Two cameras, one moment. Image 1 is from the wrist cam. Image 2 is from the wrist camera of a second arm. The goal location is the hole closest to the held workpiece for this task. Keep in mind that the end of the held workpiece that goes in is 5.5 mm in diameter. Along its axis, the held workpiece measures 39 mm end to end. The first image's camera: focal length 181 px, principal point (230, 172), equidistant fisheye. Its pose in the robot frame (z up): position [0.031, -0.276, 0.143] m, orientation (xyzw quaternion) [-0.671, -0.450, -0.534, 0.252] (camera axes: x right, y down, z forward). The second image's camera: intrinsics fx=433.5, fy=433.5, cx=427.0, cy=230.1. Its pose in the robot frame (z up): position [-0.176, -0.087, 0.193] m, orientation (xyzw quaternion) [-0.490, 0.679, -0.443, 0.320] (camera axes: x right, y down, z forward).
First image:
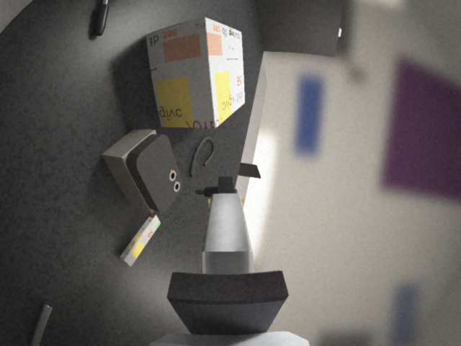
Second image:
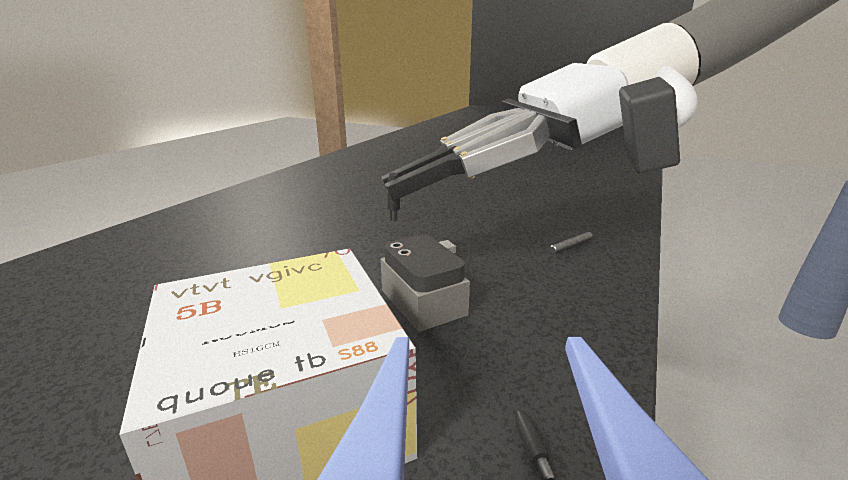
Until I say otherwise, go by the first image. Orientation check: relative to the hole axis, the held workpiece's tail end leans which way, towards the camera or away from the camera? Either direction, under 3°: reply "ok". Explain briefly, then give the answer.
If it were straight, the held workpiece would be seen about 63° from end-on
It's seen about 58° from end-on
Its tail end leans 63 - 58 = 5° towards the camera, so its tip points away from the camera
So: towards
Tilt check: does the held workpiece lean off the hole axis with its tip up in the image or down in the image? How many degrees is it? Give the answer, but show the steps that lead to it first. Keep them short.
Tip at (196, 191)
30 mm back along its center line: (225, 192)
If it were straight, that would be at (226, 197)
The difference has a component of 5.0 px up in the image
At about 1.16 px/mm, that's 5.0 / 1.16 = 4.3 mm
Its tail end leans asin(4.3 / 30) = 8° that way, so its tip points down in the image
So: down, 8°
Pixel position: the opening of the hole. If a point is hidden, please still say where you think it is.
(176, 186)
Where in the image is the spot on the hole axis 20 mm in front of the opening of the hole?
(194, 190)
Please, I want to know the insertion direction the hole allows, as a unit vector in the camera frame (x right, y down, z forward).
[-0.94, -0.14, 0.30]
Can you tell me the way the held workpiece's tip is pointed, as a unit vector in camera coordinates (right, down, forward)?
[-0.93, 0.02, 0.37]
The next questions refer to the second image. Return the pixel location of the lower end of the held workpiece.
(393, 220)
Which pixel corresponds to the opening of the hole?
(396, 245)
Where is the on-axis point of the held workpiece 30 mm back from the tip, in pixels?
(393, 185)
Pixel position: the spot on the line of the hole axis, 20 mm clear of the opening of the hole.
(395, 221)
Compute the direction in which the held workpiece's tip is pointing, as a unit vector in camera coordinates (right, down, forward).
[-0.03, 0.83, 0.55]
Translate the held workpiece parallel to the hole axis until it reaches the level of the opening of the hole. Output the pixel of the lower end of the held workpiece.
(394, 244)
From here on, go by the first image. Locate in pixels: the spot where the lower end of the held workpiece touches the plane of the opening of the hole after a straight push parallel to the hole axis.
(177, 187)
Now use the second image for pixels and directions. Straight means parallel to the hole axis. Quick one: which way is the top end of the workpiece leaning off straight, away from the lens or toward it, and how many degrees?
Toward the lens, 10°
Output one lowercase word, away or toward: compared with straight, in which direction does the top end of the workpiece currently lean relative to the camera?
toward
